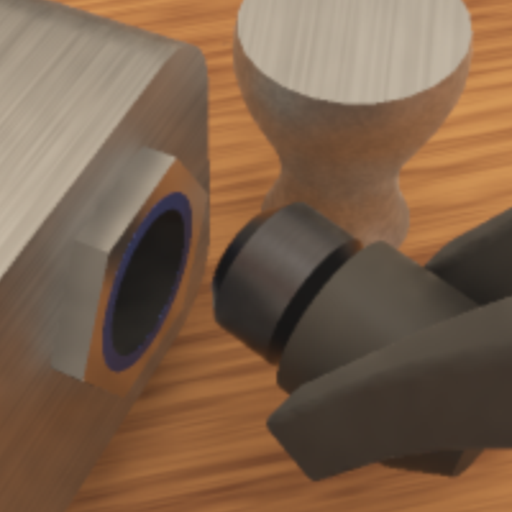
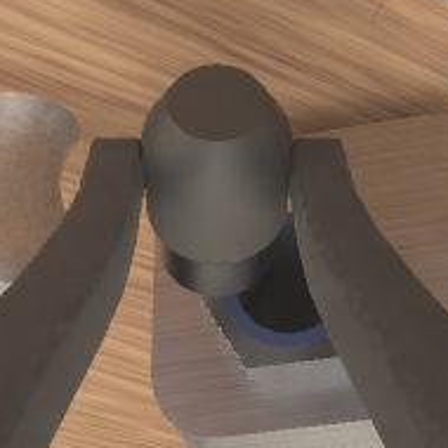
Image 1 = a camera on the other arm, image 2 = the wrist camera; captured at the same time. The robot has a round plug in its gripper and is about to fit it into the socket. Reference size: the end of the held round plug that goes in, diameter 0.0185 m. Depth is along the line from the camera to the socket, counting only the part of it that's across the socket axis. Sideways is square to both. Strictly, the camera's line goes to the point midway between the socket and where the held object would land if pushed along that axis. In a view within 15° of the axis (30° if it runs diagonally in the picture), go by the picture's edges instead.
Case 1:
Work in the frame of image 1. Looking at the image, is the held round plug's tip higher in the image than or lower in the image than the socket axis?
Higher
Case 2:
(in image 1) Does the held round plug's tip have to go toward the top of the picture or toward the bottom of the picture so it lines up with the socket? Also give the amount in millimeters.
Down, 7.6 mm
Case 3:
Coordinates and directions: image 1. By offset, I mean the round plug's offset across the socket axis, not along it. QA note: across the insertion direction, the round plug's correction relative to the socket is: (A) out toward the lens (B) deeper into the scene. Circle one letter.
A
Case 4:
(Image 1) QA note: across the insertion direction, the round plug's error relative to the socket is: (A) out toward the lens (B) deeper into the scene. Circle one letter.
B
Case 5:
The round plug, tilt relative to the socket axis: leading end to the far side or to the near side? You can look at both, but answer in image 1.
Far side
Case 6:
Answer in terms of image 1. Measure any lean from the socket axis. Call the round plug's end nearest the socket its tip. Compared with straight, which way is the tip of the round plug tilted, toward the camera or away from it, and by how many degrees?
Away from the camera, 5°
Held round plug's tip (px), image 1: (245, 253)
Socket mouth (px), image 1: (149, 282)
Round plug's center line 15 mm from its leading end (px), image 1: (340, 321)
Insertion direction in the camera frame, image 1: [-0.89, -0.35, 0.31]
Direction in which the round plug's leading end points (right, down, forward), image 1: [-0.74, -0.57, 0.36]
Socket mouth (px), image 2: (291, 276)
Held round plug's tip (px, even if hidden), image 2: (216, 254)
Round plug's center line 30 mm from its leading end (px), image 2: (216, 132)
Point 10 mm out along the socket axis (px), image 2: (278, 246)
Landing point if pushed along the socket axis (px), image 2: (229, 277)
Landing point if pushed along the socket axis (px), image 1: (188, 232)
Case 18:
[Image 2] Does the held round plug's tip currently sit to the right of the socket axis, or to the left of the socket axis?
Left
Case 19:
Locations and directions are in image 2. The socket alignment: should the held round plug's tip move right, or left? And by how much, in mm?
Right, 9.3 mm
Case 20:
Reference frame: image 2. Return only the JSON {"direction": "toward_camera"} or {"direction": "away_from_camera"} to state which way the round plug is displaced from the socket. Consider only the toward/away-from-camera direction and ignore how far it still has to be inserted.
{"direction": "away_from_camera"}
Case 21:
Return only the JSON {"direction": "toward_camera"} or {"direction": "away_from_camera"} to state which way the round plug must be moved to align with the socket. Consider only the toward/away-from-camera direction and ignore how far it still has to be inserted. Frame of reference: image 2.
{"direction": "toward_camera"}
